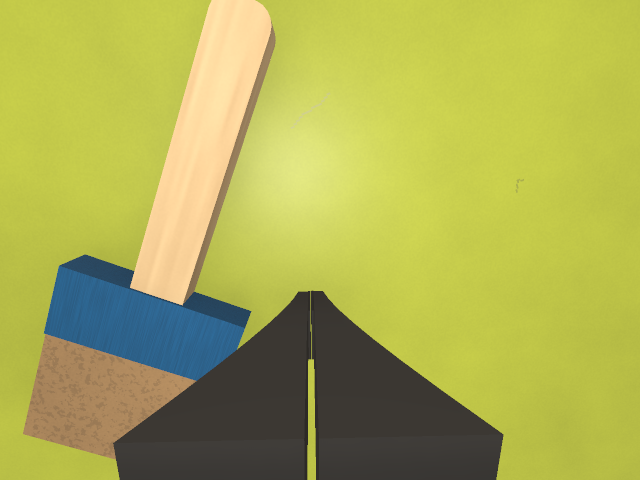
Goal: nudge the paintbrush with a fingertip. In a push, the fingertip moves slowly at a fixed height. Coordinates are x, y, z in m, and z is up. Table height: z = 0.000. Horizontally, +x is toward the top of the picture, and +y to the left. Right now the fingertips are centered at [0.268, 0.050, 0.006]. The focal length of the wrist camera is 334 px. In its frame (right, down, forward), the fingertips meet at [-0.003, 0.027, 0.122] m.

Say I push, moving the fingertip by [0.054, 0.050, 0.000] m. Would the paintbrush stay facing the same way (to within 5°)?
No

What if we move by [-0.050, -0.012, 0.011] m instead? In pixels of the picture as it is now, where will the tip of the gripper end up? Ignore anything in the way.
[343, 450]
